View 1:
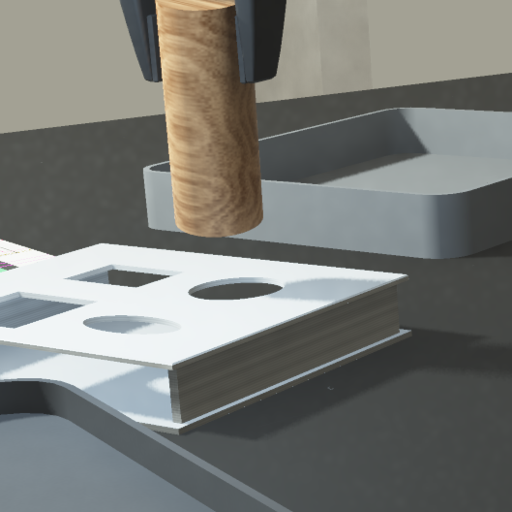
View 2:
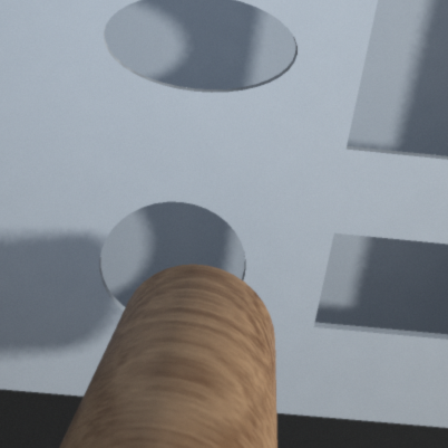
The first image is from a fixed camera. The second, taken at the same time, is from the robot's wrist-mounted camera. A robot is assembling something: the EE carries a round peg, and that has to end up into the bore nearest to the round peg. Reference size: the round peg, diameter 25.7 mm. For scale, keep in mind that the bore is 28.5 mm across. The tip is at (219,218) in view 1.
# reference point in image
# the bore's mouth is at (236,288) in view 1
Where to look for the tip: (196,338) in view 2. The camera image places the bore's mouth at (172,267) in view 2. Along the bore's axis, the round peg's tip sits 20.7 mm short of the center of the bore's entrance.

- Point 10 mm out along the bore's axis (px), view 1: (233,255)
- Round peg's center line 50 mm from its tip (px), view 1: (206,54)
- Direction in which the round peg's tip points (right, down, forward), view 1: [0.01, 0.87, 0.49]
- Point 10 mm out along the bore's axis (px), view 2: (172,298)
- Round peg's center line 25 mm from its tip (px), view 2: (176,433)
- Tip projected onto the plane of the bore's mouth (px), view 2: (193,267)
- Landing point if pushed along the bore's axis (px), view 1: (225,287)
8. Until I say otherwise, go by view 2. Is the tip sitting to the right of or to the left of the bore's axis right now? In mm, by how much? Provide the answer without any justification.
Right, 4.0 mm
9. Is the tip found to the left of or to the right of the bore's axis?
Right
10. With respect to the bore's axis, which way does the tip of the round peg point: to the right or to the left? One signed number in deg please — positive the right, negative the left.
7.8
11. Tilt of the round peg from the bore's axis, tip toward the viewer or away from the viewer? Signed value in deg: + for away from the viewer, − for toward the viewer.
10.8
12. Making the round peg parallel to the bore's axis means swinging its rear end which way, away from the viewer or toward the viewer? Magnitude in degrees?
Away, 10.8°
